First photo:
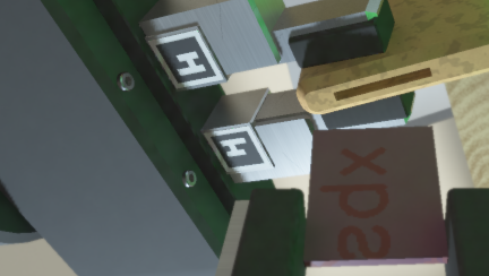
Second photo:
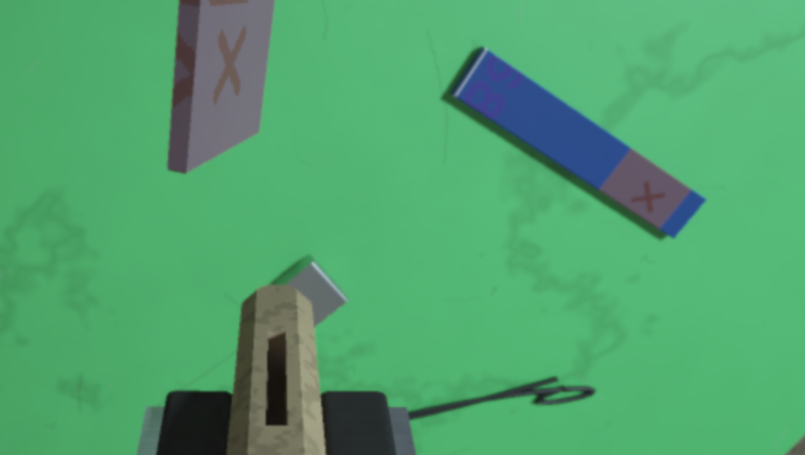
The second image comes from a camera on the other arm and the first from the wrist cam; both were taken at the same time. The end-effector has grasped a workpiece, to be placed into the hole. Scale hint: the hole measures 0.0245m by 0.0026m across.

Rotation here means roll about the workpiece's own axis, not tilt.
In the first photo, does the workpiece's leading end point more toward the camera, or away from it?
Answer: away
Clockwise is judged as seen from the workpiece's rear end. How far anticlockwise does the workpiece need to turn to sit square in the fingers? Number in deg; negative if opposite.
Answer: -2
